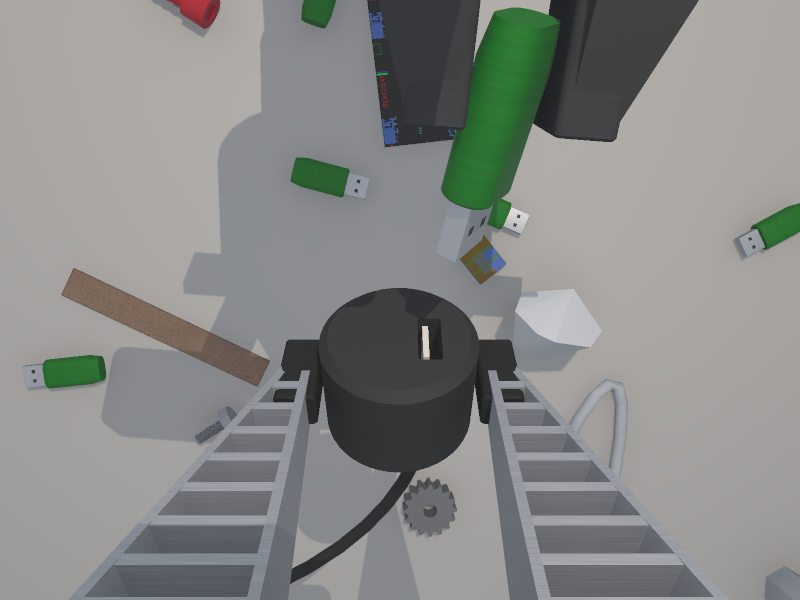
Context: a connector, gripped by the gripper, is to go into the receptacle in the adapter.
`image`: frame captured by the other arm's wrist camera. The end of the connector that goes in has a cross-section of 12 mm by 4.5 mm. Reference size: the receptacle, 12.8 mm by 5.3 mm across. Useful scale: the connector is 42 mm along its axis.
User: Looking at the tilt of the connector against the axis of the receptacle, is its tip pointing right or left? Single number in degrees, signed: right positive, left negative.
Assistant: -11
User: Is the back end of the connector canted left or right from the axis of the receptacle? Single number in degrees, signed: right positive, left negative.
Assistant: 11
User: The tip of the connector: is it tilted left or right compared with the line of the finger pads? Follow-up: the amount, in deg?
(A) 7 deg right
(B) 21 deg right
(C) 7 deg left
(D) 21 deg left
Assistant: C
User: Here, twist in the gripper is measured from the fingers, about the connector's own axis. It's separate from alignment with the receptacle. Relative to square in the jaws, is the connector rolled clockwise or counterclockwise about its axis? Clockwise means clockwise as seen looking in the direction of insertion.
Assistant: Clockwise
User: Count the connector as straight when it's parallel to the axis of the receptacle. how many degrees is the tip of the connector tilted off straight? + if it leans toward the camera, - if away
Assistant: +6°
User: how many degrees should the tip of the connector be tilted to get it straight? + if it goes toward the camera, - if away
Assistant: -6°
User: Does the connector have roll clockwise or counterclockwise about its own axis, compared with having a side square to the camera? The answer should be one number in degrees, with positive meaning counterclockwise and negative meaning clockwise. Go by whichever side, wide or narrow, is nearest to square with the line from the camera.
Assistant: -19
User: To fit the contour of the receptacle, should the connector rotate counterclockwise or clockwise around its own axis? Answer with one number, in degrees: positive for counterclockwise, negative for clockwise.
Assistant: 32
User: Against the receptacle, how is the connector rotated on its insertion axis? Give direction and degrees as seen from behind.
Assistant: Clockwise 32°
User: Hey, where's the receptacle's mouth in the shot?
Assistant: (429, 338)
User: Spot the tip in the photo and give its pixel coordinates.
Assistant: (458, 246)
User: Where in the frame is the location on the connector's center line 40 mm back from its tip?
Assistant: (524, 29)
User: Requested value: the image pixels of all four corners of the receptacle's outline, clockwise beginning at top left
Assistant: (417, 318), (440, 318), (443, 359), (418, 359)
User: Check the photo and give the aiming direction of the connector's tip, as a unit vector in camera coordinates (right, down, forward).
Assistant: [-0.19, 0.78, 0.59]
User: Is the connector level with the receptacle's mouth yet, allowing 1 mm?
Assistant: No
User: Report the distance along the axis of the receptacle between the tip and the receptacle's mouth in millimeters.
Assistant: 26.0 mm
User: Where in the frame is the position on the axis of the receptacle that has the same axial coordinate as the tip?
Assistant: (434, 243)
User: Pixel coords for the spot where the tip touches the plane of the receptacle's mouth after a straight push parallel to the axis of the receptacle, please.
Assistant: (451, 341)
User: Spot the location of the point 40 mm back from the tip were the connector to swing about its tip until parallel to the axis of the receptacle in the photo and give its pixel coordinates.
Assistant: (476, 30)
